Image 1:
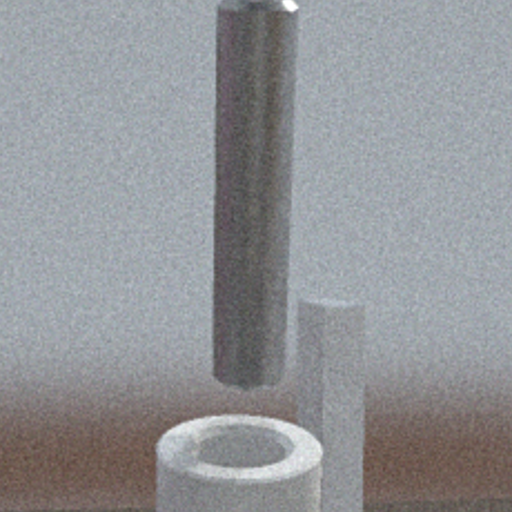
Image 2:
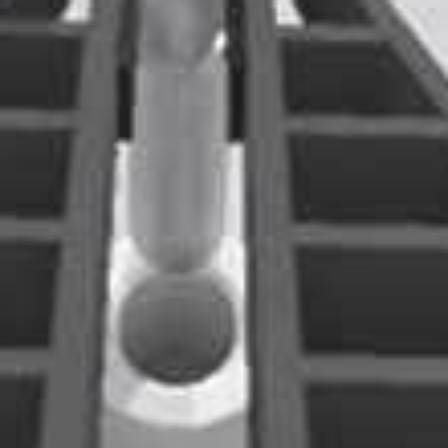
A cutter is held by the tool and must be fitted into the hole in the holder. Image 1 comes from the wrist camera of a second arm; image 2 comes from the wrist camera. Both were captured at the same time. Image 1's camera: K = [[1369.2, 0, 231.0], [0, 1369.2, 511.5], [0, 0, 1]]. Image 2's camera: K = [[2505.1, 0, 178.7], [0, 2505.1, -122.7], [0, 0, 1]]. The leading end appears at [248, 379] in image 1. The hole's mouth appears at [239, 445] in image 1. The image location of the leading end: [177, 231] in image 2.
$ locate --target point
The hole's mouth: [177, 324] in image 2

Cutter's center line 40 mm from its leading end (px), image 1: [257, 30]
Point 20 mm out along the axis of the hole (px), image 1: [243, 280]
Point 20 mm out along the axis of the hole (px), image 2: [179, 245]
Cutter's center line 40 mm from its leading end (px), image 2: [180, 42]
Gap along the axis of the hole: 5.7 mm
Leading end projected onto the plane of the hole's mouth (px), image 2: [176, 253]
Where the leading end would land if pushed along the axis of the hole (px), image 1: [247, 423]

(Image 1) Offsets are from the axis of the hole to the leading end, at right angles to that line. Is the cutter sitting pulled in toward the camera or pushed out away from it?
Pushed out away from the camera, 6.8 mm.

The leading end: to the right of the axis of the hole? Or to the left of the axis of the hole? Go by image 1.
Right

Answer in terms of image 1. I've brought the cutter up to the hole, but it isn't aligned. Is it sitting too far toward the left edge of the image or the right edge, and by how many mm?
The right edge, 0.9 mm
